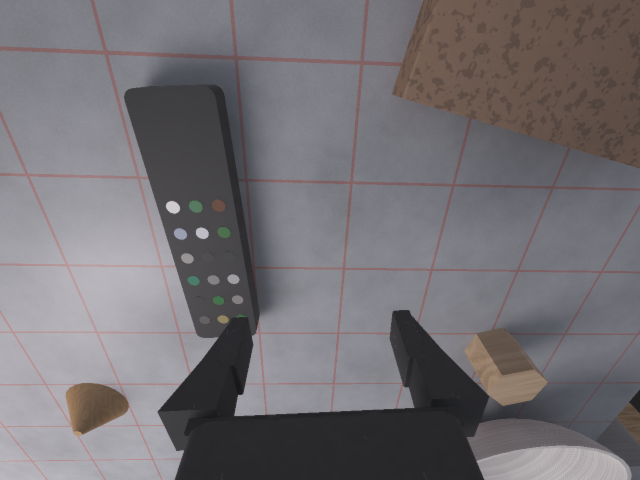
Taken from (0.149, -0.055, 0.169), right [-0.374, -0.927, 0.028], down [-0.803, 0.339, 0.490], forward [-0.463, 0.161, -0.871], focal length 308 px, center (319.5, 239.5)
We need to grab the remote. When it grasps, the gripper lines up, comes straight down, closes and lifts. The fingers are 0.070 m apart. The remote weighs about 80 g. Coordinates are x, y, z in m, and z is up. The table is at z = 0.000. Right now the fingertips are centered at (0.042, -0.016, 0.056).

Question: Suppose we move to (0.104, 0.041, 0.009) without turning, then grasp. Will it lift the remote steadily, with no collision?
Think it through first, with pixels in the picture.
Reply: Open fingertips: (123, 226) and (246, 221)
Their height above the table: 0.009 m
Way in: clear.
The fingers overlap it by 0.007 m from their tips.
Width at the pads: 0.040 m
Once gripped, the pads press on it head-on.
Weight: about 80 g
Center of mass: (208, 232), 0.006 m horizontally from the middle of where it's gripped
The pads can hold that.
Answer: Yes

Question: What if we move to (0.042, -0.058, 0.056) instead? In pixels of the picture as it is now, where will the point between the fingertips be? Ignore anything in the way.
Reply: (401, 302)

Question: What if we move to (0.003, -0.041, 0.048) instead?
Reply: (386, 351)

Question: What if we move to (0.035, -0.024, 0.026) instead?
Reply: (335, 295)

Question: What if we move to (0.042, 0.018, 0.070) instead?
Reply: (255, 371)

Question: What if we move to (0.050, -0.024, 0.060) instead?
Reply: (331, 318)

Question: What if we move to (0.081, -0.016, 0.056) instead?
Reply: (287, 268)

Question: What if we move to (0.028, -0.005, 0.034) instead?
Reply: (311, 322)

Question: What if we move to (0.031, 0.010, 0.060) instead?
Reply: (282, 362)
